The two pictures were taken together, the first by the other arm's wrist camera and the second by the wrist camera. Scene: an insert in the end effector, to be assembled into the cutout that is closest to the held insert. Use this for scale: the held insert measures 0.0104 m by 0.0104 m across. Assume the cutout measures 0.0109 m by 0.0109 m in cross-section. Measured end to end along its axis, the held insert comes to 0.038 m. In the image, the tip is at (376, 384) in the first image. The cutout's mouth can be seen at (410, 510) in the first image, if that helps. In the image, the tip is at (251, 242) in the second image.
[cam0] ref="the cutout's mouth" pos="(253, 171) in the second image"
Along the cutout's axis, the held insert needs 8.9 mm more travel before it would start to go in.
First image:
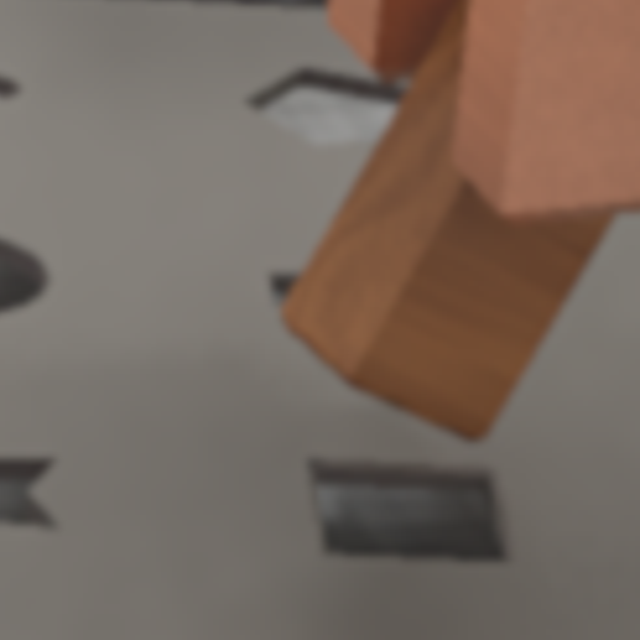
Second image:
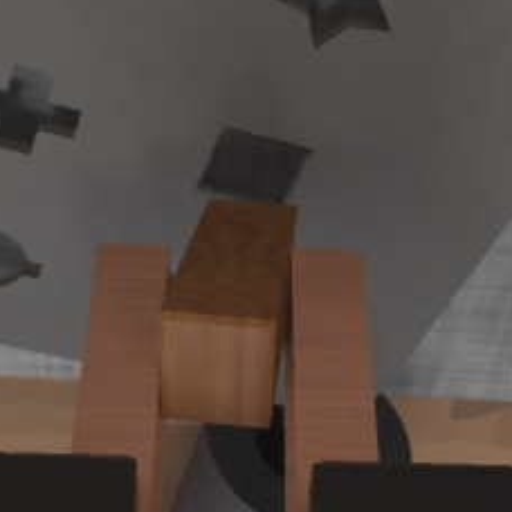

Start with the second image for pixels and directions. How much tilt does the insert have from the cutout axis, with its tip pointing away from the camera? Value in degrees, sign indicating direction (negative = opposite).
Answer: 29
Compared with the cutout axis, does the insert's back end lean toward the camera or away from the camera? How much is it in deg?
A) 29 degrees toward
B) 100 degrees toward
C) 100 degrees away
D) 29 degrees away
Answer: A
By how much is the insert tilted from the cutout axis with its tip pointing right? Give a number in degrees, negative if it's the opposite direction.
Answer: 5
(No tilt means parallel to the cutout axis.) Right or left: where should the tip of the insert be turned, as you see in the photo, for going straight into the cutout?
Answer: left
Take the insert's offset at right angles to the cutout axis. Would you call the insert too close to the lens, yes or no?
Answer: No
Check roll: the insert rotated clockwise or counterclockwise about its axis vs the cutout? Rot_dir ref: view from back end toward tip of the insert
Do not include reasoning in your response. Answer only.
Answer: counterclockwise
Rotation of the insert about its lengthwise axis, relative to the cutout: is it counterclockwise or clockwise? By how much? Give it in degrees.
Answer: counterclockwise, 18 degrees
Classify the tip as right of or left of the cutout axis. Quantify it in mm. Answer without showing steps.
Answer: left, 0.2 mm
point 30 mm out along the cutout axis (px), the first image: (463, 56)
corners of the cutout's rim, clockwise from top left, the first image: (313, 461), (490, 470), (508, 559), (327, 551)
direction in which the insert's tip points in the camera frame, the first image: [-0.50, 0.85, 0.17]
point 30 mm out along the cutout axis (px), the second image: (252, 372)
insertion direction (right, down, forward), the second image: [0.02, -0.73, 0.69]
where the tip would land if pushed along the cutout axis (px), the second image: (252, 189)
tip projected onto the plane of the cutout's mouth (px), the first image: (361, 514)
